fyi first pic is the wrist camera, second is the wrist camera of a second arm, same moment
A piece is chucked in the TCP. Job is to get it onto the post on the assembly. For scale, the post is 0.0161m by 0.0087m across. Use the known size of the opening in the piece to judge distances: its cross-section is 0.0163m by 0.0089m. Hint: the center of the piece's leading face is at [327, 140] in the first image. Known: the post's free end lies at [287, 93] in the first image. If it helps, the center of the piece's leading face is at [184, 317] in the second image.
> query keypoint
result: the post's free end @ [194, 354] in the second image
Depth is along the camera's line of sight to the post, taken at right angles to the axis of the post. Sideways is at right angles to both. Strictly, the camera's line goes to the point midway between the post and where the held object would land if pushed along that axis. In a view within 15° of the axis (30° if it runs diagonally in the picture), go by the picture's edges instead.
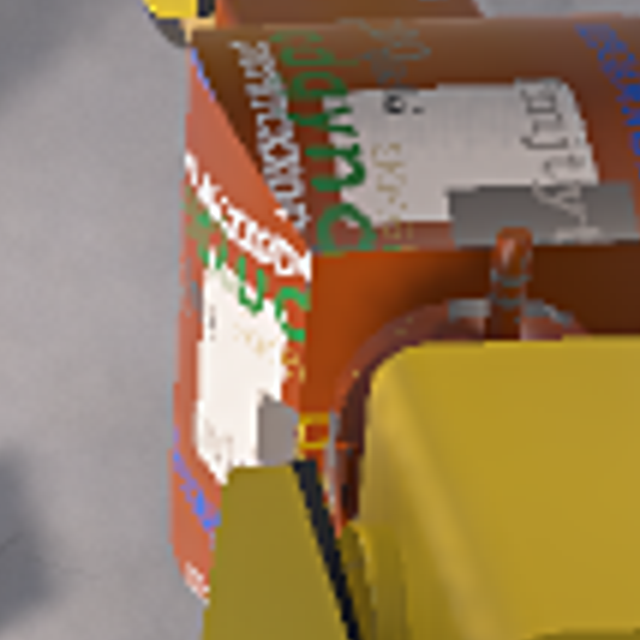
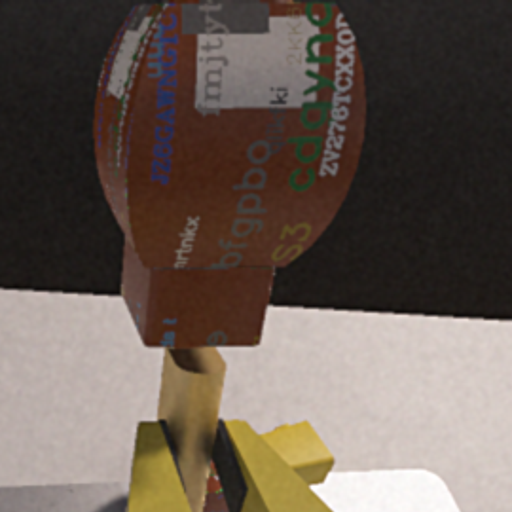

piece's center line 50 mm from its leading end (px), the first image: [483, 474]
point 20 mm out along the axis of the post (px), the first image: [334, 197]
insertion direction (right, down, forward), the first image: [-0.02, -0.55, 0.83]
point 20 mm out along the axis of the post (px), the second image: [211, 238]
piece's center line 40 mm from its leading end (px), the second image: [218, 48]
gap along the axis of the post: 6 mm
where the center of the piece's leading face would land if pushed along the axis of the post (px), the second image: [180, 350]
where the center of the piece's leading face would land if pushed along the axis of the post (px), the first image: [313, 111]

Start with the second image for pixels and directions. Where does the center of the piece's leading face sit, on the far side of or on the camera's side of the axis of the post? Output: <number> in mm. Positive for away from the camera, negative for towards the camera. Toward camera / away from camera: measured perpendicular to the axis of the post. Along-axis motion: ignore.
1

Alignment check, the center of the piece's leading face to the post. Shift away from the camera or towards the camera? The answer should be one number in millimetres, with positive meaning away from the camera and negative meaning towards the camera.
-1

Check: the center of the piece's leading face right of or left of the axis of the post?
left

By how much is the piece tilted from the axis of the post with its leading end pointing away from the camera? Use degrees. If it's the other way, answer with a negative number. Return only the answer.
0

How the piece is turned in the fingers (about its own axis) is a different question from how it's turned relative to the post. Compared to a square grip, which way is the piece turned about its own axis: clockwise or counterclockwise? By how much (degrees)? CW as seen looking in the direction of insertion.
0°

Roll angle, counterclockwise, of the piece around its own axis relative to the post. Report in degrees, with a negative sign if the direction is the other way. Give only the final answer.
0

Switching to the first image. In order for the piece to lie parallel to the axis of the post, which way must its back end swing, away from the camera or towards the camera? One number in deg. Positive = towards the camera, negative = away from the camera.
0

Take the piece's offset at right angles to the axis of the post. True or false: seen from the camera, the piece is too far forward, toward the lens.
False

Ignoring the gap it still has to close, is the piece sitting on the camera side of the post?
No
